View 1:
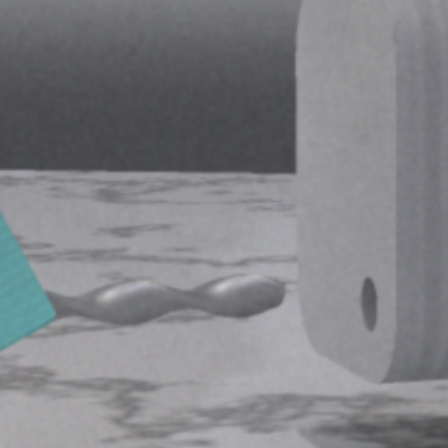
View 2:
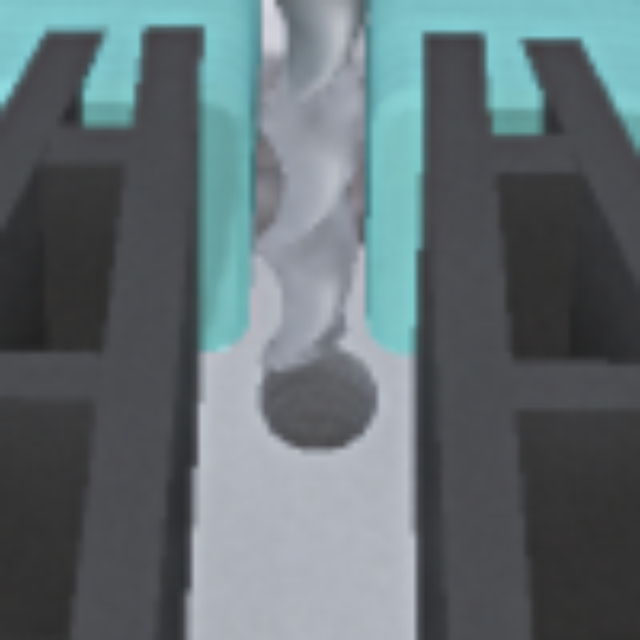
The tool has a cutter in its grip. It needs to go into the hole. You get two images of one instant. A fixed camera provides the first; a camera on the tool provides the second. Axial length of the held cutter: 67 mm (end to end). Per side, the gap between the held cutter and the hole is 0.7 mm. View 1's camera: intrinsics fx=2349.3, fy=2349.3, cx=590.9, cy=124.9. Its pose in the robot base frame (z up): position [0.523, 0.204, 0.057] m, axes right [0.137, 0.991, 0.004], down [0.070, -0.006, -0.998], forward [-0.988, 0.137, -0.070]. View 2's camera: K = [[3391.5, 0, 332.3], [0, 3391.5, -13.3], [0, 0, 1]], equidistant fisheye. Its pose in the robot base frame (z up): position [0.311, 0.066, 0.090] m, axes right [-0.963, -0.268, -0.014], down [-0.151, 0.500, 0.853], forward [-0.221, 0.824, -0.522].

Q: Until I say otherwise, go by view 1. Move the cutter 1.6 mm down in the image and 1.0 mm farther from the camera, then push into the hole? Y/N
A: Yes. It's already straight, so go ahead.
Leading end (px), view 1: x=280, y=294
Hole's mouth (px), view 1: x=369, y=304
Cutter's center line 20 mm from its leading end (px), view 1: x=89, y=305
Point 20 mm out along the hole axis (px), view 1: x=184, y=314
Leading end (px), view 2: x=303, y=342
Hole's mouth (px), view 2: x=318, y=397
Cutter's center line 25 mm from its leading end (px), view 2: x=310, y=71
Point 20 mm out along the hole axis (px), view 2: x=323, y=210
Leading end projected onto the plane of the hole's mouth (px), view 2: x=302, y=428
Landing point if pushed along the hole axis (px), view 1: x=371, y=289
